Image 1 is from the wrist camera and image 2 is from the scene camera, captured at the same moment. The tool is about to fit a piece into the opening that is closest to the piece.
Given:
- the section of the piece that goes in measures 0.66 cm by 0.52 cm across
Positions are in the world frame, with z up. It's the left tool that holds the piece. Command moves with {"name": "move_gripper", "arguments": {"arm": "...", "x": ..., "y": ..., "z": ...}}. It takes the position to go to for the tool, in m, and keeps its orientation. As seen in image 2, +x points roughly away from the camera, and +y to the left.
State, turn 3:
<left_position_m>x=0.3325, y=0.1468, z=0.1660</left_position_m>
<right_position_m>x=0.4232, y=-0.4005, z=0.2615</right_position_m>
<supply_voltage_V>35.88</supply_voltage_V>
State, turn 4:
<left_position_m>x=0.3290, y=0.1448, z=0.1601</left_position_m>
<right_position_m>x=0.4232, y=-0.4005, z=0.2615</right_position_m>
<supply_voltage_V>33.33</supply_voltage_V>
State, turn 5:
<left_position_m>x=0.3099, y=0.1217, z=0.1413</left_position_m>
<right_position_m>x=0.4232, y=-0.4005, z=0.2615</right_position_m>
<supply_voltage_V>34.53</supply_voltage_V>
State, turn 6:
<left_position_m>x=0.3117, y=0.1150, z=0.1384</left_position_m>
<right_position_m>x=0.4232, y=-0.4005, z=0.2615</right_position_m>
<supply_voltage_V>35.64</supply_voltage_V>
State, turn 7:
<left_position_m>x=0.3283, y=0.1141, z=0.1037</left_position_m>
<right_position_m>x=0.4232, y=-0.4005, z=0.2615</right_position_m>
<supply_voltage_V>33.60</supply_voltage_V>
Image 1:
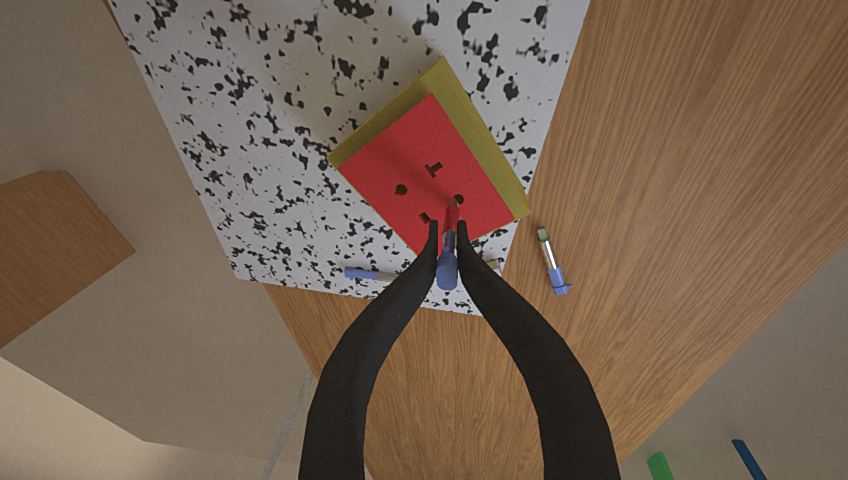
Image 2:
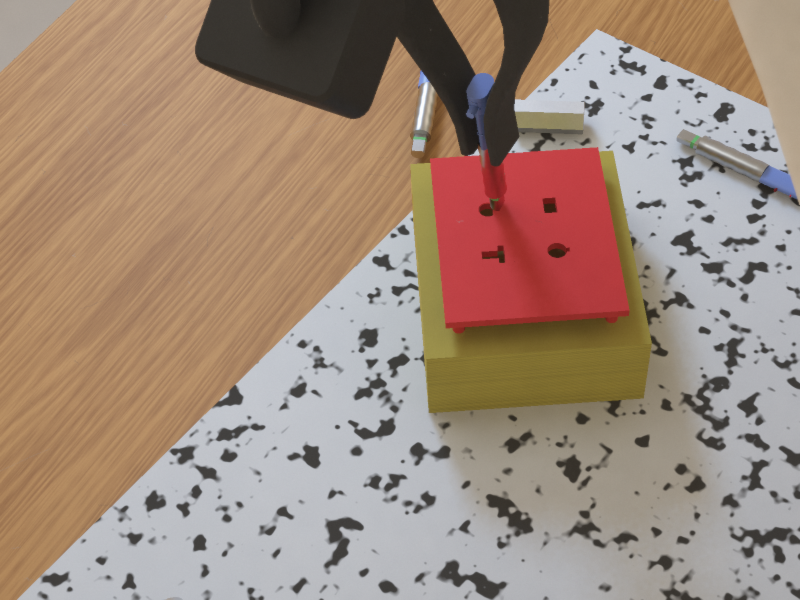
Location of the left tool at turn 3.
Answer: x=0.3325, y=0.1468, z=0.1660
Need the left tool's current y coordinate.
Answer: 0.1141 m
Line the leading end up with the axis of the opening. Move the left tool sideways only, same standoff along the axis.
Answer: {"name": "move_gripper", "arguments": {"arm": "left", "x": 0.3267, "y": 0.1186, "z": 0.1037}}
